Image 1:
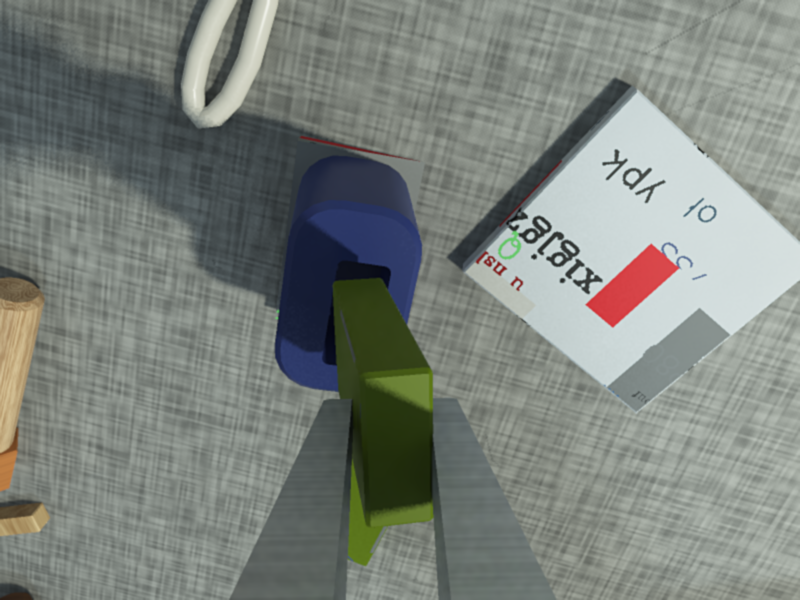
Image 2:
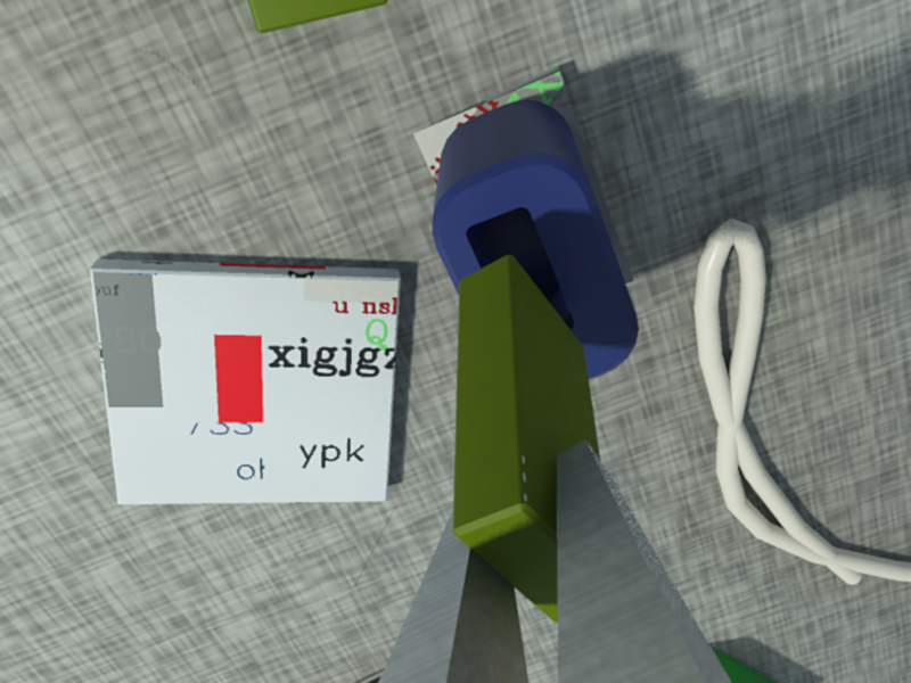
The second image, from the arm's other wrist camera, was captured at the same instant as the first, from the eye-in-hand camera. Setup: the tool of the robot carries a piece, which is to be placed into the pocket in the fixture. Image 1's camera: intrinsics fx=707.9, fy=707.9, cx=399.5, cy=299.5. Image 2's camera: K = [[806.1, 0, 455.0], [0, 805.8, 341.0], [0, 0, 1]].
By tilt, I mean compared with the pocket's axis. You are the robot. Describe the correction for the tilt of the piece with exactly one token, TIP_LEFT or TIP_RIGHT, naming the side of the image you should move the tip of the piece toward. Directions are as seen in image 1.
TIP_RIGHT
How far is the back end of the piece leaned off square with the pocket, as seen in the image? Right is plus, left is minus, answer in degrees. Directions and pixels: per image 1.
5.8°
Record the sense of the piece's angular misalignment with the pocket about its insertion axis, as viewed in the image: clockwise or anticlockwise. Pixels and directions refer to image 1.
anticlockwise
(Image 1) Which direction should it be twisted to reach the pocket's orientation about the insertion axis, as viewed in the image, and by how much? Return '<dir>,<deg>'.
clockwise,11.0
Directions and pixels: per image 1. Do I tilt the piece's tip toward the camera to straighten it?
Yes.
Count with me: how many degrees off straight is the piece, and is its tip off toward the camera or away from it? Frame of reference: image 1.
9.4 degrees, away from the camera.
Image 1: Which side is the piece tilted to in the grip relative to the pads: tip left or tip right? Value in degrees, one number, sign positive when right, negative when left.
-8.6
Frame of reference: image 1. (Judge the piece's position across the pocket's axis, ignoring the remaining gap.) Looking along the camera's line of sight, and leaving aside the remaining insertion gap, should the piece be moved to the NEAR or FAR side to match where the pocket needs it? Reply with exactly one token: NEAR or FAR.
FAR
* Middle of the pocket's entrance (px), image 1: (355, 317)
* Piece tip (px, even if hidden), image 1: (359, 335)
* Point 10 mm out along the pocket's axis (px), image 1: (356, 336)
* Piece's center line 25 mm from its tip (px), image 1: (373, 376)
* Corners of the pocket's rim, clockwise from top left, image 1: (338, 259), (392, 267), (371, 370), (321, 363)
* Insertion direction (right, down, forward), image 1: [-0.06, -0.44, 0.89]
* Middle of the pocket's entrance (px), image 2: (521, 280)
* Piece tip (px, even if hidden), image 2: (523, 314)
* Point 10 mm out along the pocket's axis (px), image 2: (524, 303)
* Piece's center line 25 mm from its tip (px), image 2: (529, 408)
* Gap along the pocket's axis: 12.0 mm
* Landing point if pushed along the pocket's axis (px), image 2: (520, 286)
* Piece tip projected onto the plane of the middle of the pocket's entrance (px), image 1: (359, 312)
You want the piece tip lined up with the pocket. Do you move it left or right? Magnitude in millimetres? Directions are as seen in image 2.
0.3 mm right
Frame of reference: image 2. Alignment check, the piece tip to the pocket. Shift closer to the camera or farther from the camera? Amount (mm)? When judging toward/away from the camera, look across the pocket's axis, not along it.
1.4 mm closer
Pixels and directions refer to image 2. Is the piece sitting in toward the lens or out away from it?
out
